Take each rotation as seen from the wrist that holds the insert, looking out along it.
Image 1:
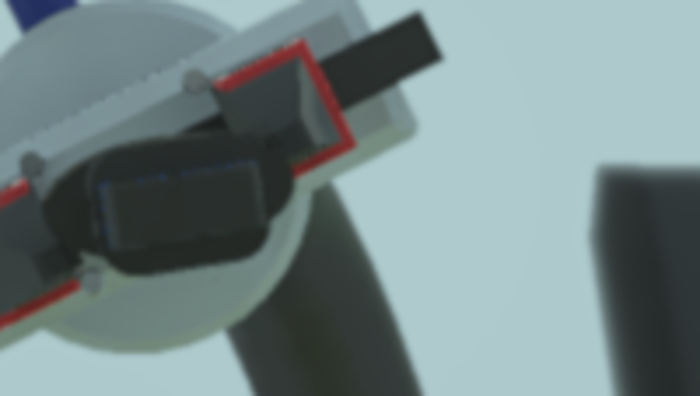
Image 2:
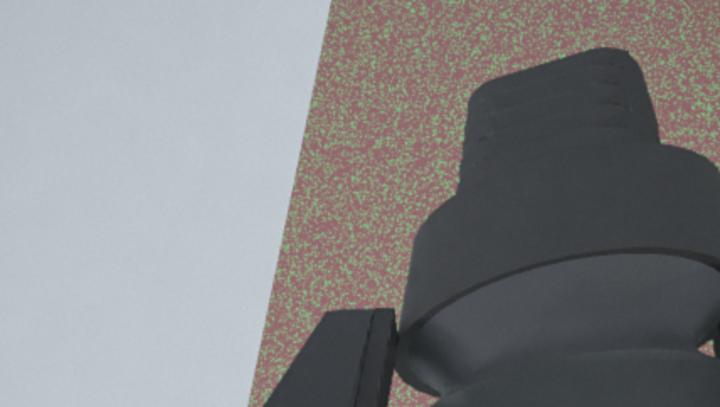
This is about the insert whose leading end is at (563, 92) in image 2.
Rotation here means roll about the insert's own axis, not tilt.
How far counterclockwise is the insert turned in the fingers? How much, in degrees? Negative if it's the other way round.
18
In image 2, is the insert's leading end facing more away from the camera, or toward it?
Away
